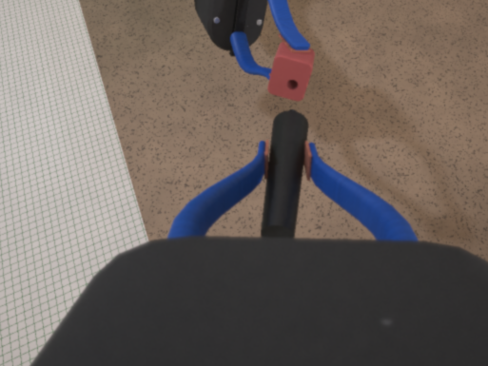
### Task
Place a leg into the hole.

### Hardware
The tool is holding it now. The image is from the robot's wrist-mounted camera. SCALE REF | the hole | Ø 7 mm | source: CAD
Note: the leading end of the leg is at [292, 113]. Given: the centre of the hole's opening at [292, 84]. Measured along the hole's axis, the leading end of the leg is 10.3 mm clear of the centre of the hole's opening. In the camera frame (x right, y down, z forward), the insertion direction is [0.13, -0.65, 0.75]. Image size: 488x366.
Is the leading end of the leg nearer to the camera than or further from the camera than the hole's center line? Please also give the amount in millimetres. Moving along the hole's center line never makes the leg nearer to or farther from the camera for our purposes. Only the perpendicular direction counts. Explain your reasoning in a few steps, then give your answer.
Tip at [292, 113], hole at [292, 84]
Gap along the axis ≈ 10.3 mm
Pushed straight in, it lands at [294, 103]
Its miss has a component of 18.4 px further from the camera
Scale that way ≈ 1.36 px/mm
Offset = 18.4 / 1.36 = 13.5 mm
Answer: 13.5 mm further

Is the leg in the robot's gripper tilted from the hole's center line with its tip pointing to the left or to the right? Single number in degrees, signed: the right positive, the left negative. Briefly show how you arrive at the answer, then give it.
Tip at [292, 113]
50 mm back along its center line: [285, 169]
If it were straight, that would be at [280, 168]
The difference has a component of 4.9 px to the right
At about 1.97 px/mm, that's 4.9 / 1.97 = 2.5 mm
Its tail end leans asin(2.5 / 50) = 3° that way, so its tip points to the left
Answer: -3
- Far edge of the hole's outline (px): [291, 89]
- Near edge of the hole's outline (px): [293, 79]
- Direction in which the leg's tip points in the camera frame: [0.08, -0.66, 0.75]
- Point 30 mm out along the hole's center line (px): [285, 112]
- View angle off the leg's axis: 35°
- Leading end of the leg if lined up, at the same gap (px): [290, 93]
